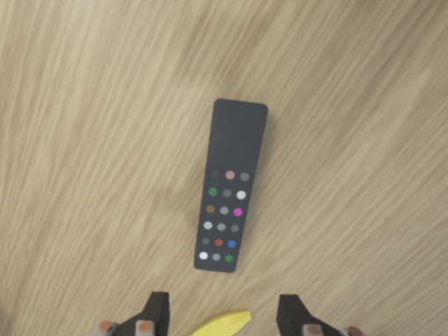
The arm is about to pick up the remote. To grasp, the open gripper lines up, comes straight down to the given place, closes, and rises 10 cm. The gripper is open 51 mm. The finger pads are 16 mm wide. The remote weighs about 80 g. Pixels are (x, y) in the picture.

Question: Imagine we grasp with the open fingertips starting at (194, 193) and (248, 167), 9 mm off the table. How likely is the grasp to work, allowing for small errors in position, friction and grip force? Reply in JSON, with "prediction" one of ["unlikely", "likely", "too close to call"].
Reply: {"prediction": "unlikely"}
